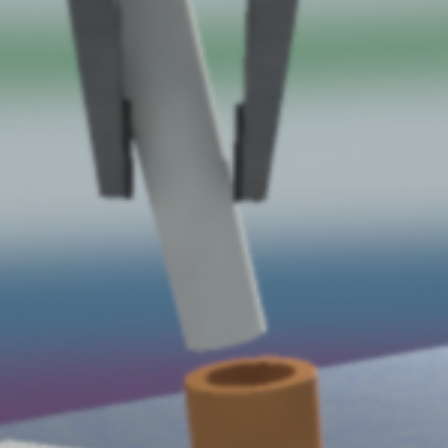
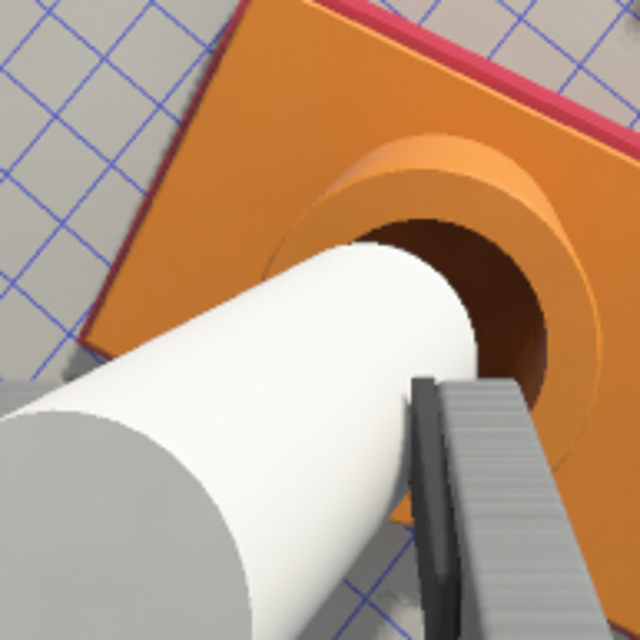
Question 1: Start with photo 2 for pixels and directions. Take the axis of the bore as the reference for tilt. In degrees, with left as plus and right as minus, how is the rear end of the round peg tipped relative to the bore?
+8°
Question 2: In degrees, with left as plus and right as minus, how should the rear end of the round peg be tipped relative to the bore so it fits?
-8°
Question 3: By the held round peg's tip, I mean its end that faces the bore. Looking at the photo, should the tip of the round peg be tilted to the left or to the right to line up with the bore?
To the left.
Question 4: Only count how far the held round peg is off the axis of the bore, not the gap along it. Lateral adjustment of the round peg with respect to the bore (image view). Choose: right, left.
Right
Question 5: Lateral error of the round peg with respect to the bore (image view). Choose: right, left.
Left
